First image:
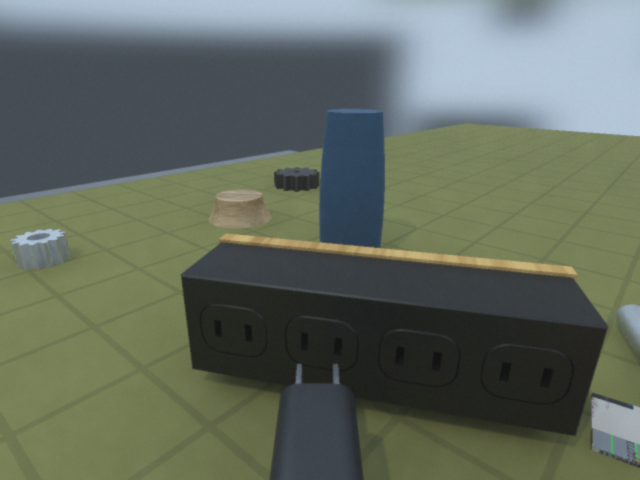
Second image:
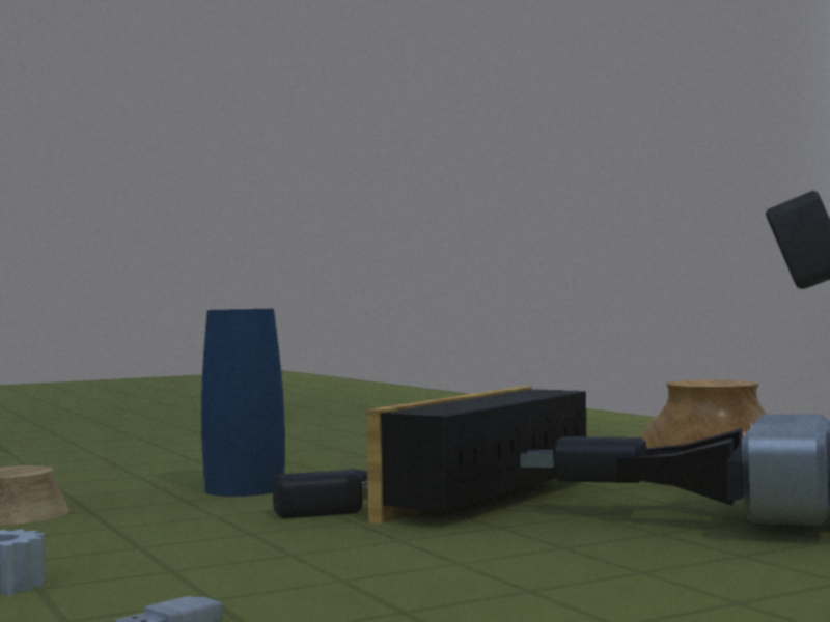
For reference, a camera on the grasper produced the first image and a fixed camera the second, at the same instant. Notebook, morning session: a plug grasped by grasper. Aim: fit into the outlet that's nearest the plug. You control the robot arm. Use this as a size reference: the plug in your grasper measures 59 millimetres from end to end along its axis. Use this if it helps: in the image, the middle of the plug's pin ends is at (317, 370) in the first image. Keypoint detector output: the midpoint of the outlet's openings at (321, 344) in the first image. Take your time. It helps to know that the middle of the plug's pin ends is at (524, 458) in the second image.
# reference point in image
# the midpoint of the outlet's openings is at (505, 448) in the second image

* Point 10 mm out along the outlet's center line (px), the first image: (314, 360)
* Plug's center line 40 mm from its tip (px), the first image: (316, 468)
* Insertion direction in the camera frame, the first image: [0.24, -0.35, 0.91]
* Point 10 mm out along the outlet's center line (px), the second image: (523, 449)
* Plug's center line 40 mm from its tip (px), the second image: (604, 459)
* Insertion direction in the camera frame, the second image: [-0.82, 0.01, 0.57]
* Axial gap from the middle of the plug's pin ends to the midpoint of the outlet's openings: 9.7 mm
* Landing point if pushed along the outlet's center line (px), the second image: (507, 457)
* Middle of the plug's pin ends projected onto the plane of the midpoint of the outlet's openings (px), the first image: (323, 354)
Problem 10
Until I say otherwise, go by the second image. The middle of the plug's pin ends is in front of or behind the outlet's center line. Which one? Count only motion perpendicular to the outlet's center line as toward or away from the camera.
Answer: Behind
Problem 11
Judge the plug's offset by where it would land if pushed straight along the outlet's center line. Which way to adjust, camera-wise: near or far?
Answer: Near.
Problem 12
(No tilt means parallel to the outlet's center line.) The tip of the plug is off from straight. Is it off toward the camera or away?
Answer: toward
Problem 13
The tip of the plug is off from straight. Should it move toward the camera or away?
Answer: away
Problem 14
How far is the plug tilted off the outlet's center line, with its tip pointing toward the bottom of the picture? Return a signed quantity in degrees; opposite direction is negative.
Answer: 3
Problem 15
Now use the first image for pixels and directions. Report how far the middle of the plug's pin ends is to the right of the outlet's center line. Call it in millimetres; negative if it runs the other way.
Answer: 2.3
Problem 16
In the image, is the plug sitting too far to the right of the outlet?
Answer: Yes
